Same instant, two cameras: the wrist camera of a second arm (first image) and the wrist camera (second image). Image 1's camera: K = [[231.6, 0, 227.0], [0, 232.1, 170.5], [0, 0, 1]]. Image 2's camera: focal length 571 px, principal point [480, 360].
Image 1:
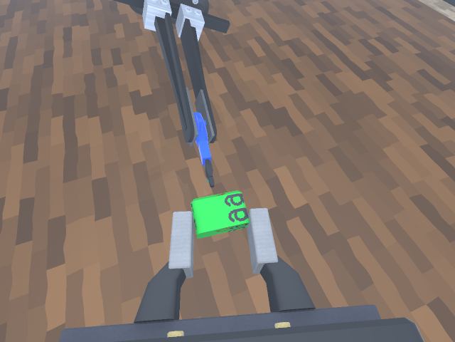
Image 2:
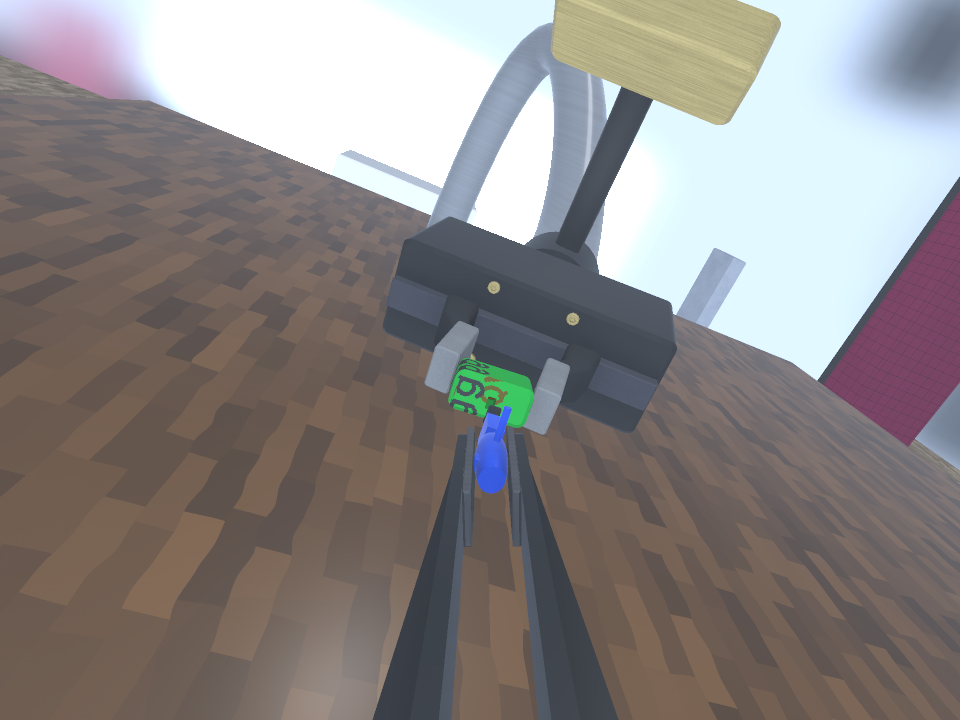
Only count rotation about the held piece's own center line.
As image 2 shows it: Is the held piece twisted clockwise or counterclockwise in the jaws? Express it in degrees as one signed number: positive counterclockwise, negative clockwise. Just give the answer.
-19
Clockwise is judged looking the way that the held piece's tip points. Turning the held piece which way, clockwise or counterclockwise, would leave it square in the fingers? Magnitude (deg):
19° counterclockwise
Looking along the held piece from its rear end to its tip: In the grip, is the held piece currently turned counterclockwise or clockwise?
Clockwise
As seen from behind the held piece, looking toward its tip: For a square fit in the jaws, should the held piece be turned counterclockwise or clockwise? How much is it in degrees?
19° counterclockwise
